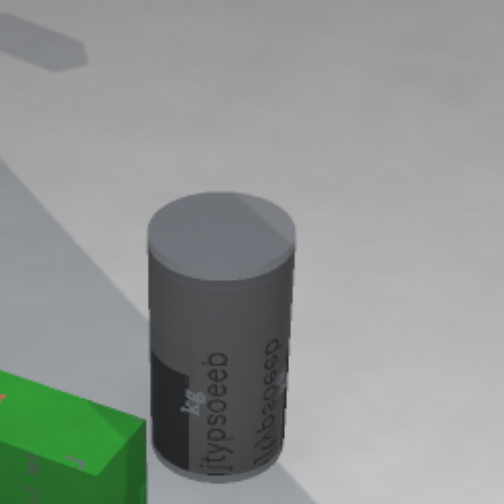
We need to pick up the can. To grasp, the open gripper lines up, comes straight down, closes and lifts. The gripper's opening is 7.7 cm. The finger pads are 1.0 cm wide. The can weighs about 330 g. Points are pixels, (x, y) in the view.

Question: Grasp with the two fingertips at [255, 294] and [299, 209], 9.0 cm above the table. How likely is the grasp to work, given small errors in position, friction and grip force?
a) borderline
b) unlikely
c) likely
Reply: b
